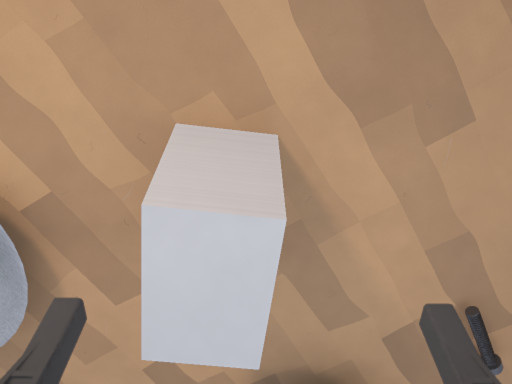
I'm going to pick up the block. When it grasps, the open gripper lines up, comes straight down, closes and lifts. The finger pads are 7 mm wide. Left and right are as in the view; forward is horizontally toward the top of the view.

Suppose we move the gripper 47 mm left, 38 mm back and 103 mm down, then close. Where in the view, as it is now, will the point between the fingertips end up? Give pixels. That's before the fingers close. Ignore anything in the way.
(168, 227)

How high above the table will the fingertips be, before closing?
46 mm

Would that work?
No.
